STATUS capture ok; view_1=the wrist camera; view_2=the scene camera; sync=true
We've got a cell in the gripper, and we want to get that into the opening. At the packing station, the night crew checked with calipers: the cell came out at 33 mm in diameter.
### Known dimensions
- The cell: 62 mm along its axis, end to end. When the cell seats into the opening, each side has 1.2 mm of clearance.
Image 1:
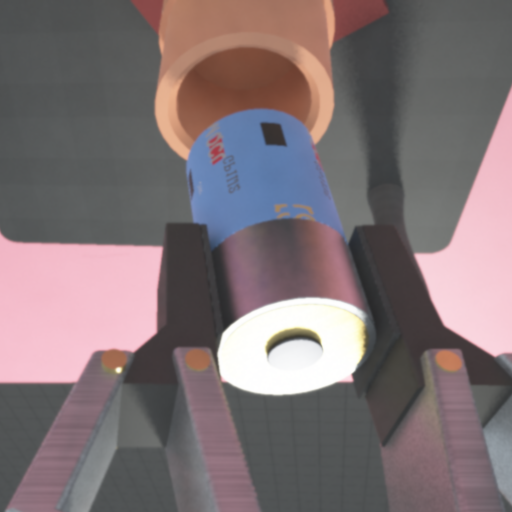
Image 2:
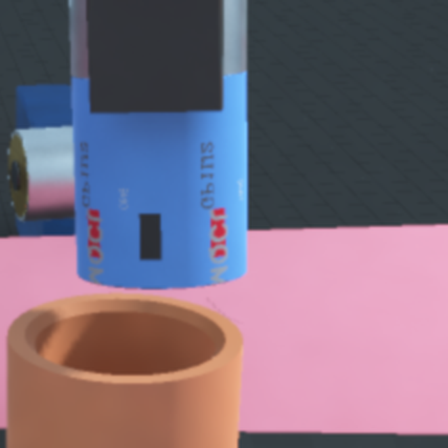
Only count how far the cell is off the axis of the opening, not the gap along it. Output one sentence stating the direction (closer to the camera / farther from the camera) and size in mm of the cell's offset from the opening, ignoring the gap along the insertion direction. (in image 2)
The cell is 2.8 mm farther from the camera.
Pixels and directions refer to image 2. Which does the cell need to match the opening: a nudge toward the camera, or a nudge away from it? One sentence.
It needs a nudge toward the camera.
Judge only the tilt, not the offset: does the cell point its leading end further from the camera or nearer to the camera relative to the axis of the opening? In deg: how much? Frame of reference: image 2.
nearer, 9°
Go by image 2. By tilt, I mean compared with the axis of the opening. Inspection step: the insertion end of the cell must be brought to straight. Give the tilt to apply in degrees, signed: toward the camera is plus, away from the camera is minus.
-9°
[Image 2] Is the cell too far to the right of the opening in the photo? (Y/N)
Y
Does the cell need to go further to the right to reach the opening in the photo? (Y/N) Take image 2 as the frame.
N
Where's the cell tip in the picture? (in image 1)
(249, 161)
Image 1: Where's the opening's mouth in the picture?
(242, 110)
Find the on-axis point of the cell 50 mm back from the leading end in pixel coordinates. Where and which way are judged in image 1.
(284, 309)
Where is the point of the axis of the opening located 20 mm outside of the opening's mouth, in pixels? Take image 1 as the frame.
(240, 161)
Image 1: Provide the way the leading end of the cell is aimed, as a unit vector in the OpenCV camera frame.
[-0.01, -0.75, 0.66]
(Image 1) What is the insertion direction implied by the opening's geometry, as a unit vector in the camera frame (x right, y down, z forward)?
[0.14, -0.79, 0.60]
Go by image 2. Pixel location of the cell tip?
(161, 273)
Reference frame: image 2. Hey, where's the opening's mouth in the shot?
(124, 335)
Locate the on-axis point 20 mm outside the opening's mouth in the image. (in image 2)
(127, 239)
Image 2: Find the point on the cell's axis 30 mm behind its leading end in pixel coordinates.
(159, 119)
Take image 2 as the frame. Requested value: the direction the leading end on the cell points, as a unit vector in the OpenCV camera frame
[0.03, 0.98, 0.21]
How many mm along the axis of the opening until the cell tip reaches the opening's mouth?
12.2 mm
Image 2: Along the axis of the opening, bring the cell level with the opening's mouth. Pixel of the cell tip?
(159, 330)
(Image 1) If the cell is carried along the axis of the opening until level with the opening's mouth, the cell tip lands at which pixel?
(250, 131)
